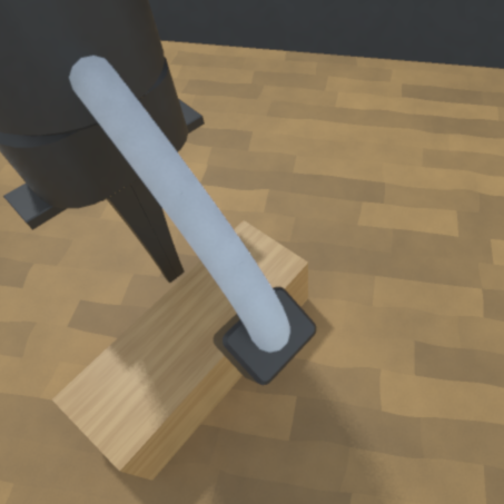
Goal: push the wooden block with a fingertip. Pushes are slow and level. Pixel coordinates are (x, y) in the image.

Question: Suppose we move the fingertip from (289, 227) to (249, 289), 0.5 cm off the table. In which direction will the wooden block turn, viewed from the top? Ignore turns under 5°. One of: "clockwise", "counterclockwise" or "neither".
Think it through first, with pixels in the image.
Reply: In the image, it goes mostly down.
The center of mass is at (201, 340). Projected to the push's height, it's at (207, 351).
The push's line passes through the center of mass.
Pushing down, through the center of mass, slides it with almost no turn.
Answer: neither
